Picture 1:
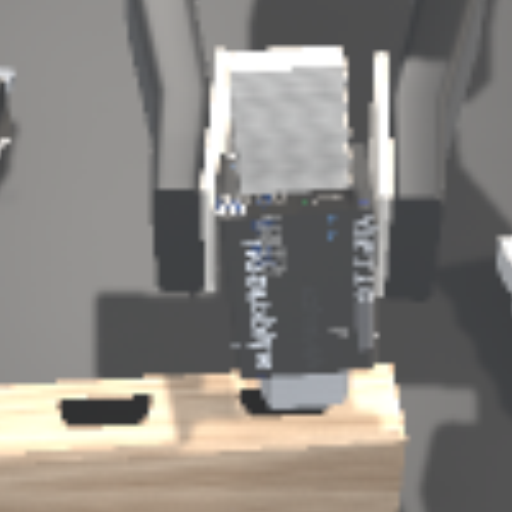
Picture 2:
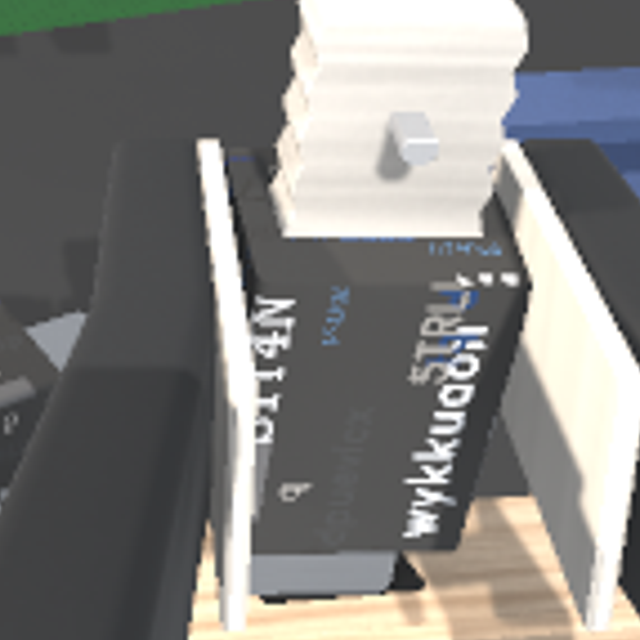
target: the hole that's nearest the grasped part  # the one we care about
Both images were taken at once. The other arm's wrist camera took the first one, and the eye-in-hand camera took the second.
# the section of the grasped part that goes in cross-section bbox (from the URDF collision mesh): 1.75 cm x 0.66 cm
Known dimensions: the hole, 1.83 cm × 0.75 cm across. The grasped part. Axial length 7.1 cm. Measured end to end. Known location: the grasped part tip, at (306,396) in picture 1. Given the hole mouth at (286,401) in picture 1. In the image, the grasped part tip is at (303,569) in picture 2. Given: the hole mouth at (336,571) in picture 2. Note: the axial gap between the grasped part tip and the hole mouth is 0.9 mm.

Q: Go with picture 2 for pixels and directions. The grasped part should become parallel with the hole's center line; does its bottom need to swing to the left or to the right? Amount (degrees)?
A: right, 5°
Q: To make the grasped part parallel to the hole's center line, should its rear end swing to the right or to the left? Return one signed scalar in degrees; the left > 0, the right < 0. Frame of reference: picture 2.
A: 5
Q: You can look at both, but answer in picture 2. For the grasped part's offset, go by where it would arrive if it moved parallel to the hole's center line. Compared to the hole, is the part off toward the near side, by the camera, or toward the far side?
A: Toward the near side, 1.3 mm.
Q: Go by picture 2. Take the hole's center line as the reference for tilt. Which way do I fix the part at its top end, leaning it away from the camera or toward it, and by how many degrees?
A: Away from the camera, 4°
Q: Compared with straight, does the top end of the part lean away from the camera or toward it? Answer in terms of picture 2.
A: toward
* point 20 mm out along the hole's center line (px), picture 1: (288,323)
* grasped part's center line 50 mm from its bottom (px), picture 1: (293,169)
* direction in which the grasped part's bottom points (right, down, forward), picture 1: [0.08, 0.73, 0.68]
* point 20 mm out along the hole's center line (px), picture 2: (350,425)
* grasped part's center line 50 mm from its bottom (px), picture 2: (377,195)
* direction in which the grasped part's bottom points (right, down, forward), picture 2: [-0.07, 0.87, 0.49]
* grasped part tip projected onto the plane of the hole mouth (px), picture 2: (303,575)
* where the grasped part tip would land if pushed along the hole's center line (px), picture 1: (306,399)
